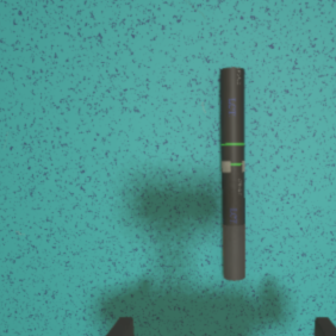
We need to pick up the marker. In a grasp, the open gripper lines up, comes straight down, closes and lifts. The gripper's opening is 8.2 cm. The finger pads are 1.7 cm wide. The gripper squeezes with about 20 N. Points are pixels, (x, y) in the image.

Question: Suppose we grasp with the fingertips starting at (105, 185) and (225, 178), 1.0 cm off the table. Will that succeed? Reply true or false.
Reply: false
